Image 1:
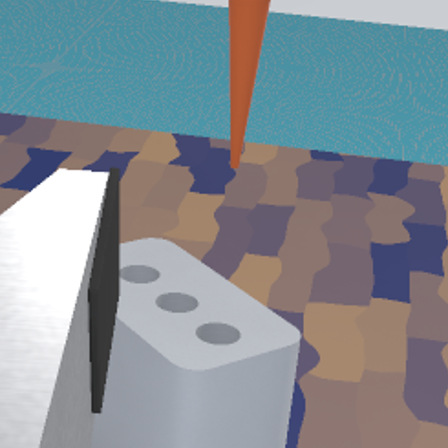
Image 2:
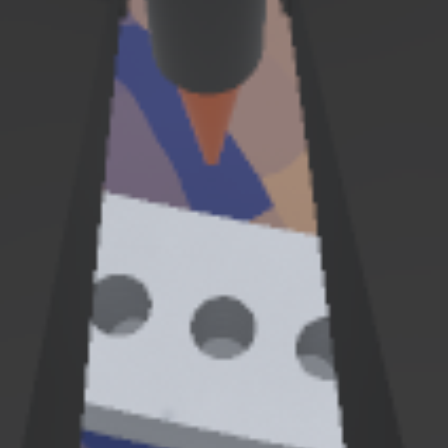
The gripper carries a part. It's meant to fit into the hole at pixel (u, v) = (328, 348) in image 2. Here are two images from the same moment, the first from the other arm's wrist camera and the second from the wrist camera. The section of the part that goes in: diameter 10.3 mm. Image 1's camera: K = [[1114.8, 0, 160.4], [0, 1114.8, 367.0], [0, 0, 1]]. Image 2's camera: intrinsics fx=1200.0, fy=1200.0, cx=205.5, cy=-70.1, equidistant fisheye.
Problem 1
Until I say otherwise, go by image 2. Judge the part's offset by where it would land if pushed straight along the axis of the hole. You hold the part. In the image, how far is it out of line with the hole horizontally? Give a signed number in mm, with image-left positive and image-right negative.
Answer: +20 mm
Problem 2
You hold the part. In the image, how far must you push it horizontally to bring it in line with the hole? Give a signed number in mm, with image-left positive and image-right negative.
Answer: -20 mm
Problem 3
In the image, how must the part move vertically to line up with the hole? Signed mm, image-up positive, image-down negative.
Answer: -24 mm
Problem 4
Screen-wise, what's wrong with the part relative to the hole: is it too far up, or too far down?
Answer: It's too far up on the screen.
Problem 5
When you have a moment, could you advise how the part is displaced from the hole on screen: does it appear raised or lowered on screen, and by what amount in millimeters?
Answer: Raised, 24 mm
